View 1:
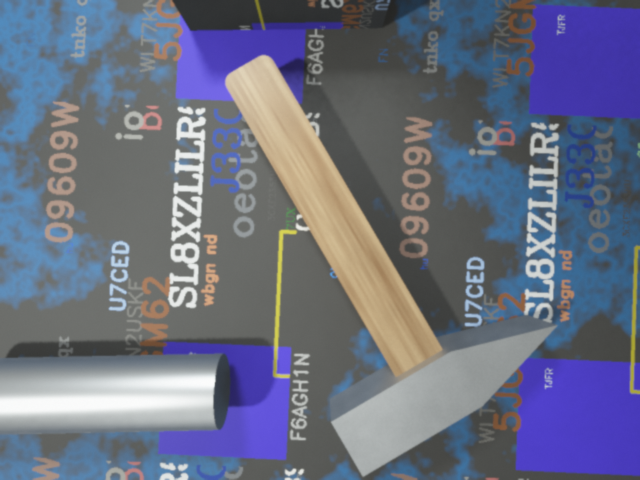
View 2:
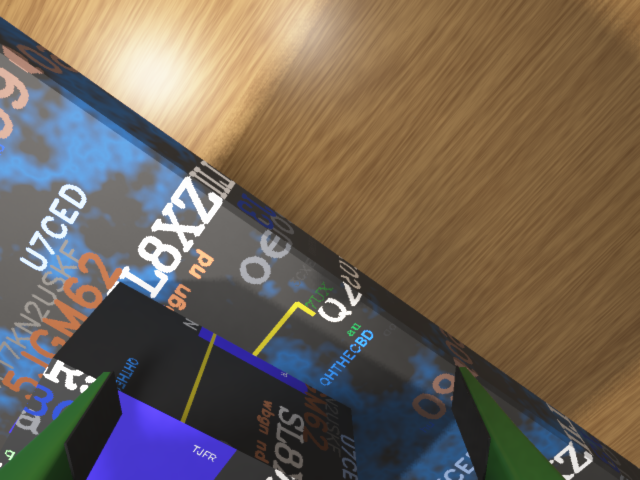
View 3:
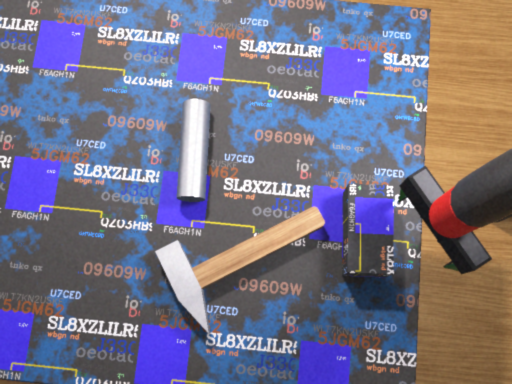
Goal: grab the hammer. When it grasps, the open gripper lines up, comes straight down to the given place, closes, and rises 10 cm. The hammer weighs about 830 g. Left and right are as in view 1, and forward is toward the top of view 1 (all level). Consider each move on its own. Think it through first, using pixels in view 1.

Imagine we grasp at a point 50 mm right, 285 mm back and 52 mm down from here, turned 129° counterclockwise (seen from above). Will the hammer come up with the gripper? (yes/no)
Open fingertips: [297, 338] and [460, 383]
Their height above the table: 13 mm
Way in: a finger hits the hammer at [476, 381].
Answer: no

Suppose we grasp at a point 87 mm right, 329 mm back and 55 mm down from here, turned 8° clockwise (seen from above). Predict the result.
Open fingertips: [369, 477] and [516, 399]
Their height above the table: 9 mm
Way in: clear.
Between the pads: nothing. They close 7 mm to the side of it.
Answer: The fingers miss it, and close on air.
